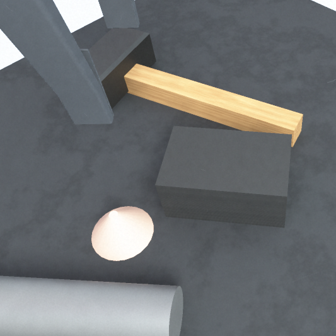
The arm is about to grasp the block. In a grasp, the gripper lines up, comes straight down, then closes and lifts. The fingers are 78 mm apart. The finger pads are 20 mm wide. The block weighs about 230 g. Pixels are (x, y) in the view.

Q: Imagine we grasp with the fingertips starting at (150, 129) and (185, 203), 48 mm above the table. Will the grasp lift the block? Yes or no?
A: No
